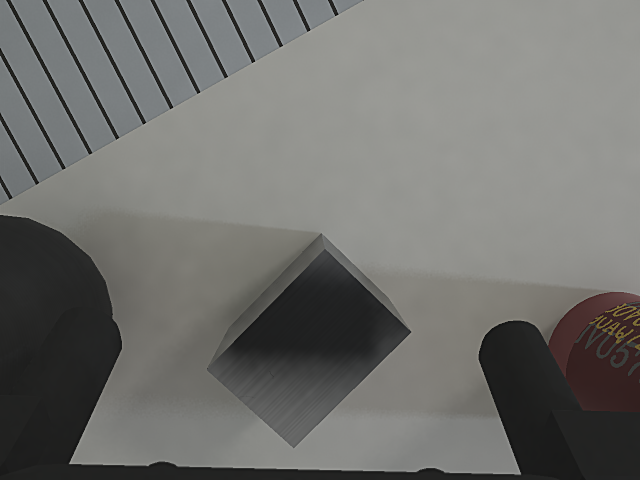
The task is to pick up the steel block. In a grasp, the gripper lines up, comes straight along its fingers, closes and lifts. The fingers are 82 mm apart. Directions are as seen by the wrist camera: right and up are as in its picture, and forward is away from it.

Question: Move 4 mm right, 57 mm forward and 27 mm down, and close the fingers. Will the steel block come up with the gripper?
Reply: No

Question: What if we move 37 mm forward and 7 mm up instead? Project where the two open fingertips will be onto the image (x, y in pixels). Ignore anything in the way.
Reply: [170, 286] and [440, 295]

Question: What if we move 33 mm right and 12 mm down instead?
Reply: [266, 382] and [618, 392]
